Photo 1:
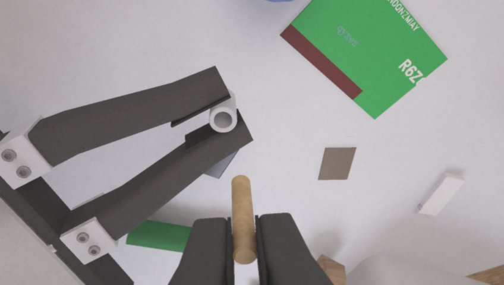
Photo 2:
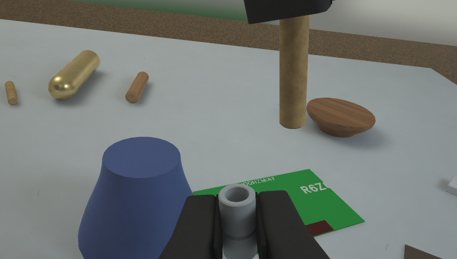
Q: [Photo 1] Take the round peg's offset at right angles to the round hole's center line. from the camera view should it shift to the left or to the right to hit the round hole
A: to the left
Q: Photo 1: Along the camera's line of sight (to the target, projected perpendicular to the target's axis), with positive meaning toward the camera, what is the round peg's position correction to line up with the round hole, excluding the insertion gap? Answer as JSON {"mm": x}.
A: {"mm": 14.8}
